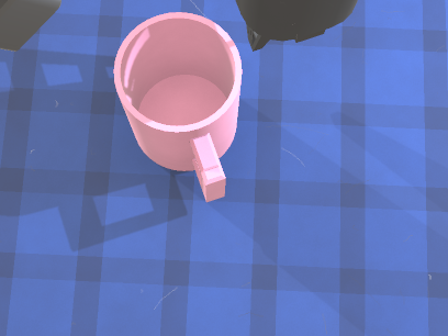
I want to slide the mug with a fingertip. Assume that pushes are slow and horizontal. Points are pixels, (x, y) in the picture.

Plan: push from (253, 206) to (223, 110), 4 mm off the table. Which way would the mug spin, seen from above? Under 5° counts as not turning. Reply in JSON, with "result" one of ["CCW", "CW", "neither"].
{"result": "CCW"}
